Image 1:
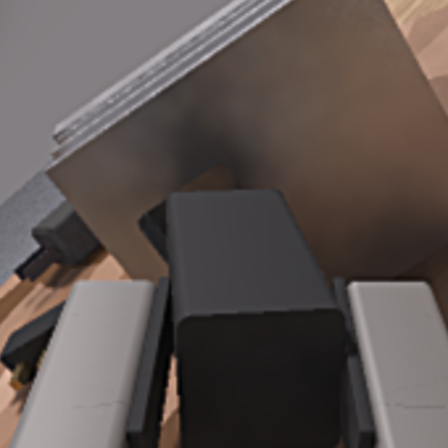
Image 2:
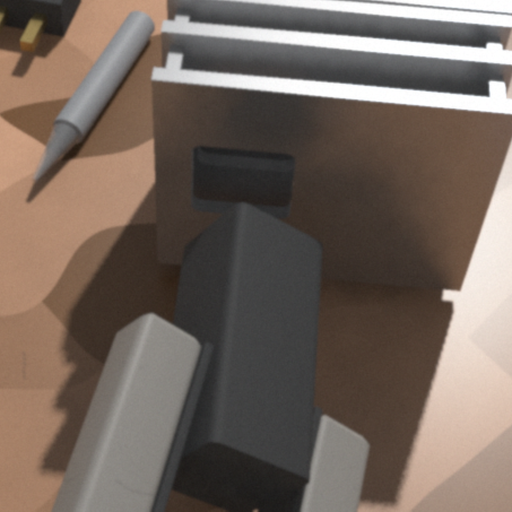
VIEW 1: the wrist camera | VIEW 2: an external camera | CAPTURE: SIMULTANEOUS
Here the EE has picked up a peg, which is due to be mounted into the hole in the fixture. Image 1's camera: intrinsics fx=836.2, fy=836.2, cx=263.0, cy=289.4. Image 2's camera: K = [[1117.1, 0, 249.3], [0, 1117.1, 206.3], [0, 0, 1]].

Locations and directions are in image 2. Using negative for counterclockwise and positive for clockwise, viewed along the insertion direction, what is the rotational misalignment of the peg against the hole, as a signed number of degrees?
+33°

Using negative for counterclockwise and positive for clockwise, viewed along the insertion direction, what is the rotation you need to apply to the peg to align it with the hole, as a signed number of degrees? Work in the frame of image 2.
-33°

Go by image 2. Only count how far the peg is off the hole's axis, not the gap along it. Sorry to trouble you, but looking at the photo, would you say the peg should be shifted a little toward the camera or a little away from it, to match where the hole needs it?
away

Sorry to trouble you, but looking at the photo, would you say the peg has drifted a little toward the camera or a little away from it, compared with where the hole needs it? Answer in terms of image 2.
toward

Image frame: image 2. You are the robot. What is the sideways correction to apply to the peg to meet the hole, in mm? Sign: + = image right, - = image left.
-4 mm

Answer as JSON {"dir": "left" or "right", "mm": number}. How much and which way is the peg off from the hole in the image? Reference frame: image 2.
{"dir": "right", "mm": 4}

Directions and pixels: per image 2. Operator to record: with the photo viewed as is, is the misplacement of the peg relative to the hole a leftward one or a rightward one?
Rightward
